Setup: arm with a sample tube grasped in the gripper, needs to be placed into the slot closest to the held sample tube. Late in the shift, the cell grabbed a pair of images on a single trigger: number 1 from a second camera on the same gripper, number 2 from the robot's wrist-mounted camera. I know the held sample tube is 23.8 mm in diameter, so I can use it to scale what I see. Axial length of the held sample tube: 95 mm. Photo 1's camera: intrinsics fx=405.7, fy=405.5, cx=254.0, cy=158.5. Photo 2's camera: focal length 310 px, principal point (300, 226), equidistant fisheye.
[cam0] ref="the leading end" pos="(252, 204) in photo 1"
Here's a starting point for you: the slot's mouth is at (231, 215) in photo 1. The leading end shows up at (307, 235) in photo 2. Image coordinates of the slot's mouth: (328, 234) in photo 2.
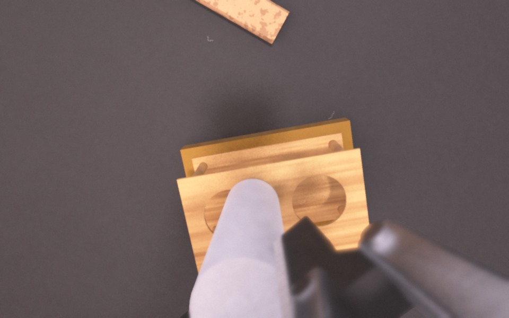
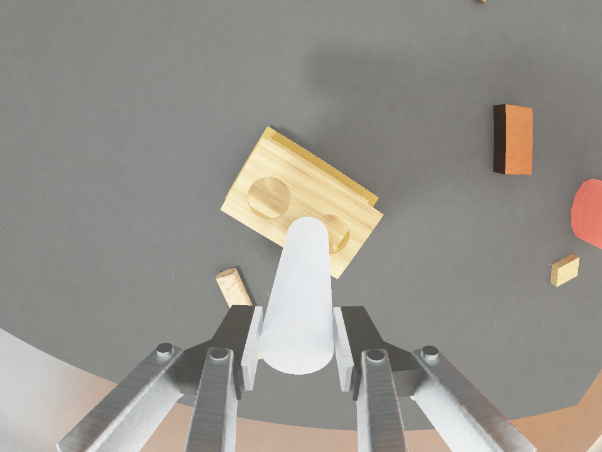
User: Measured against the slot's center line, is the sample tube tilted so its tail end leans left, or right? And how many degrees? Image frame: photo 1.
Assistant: Left, 1 deg
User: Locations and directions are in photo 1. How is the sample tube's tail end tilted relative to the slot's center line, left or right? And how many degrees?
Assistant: Left, 1 deg
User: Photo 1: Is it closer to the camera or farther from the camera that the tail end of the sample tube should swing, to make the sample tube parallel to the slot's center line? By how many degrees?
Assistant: Farther, 5 deg
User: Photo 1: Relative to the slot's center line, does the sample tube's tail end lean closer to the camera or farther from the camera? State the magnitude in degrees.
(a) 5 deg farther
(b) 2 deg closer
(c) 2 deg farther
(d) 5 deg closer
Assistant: d
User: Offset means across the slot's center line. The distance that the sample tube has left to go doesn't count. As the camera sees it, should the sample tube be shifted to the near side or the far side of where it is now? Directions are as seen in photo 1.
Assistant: the far side
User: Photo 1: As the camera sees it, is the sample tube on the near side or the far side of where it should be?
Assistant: the near side
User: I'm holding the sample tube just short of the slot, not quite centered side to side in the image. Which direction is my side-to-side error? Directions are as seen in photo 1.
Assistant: Rightward.
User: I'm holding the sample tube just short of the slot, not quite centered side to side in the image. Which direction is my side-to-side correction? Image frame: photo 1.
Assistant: Leftward.
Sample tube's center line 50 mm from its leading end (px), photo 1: (249, 241)
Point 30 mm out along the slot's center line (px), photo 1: (225, 242)
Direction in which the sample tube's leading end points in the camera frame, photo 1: [0.02, -0.14, 0.99]
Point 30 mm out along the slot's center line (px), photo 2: (333, 252)
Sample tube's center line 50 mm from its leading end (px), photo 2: (303, 278)
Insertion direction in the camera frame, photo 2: [0.00, -0.28, 0.96]
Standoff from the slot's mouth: 5.7 mm
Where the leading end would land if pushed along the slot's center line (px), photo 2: (307, 232)
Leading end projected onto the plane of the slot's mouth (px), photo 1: (252, 200)
